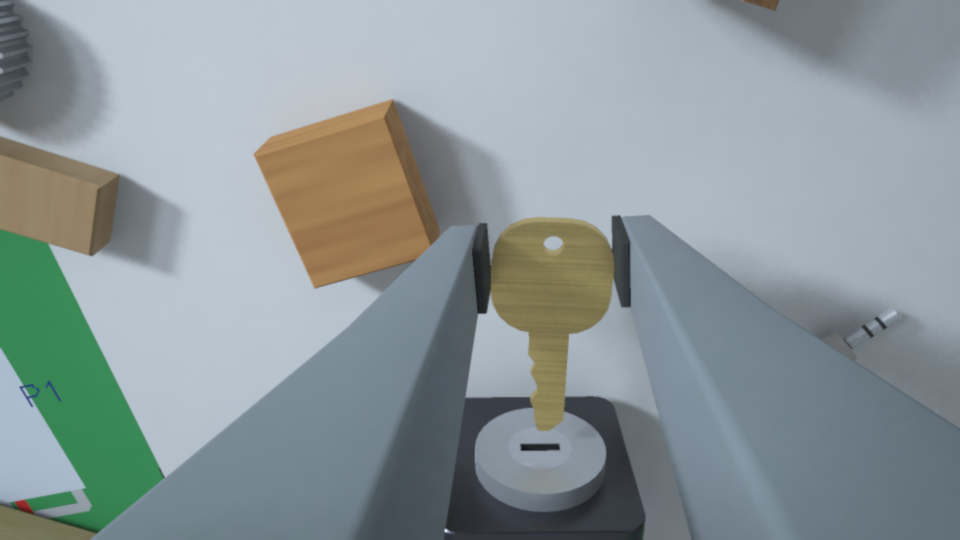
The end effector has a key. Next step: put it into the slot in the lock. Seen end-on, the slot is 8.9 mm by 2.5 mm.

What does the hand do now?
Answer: Swing the key's tail end 3 degrees closer to the camera, pivoting on its leading end. Turn it 4 degrees counterclockwise, as seen from its tail end. Shift the key 0.5 mm left and 1.3 mm farther from the camera. Then slide it straight in.

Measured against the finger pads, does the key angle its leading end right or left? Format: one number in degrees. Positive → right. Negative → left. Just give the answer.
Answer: -6
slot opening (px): (540,447)
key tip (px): (543,428)
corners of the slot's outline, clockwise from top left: (520,443), (559,443), (560,450), (520,451)
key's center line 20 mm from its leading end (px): (547,348)
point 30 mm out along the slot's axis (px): (543,332)
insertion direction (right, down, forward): [0.01, 0.90, 0.43]
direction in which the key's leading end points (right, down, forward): [-0.01, 0.92, 0.39]
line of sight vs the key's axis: 55 degrees
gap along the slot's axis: 6.4 mm
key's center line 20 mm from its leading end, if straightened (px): (545,350)
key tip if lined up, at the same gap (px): (540,424)
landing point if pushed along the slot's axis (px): (542,451)
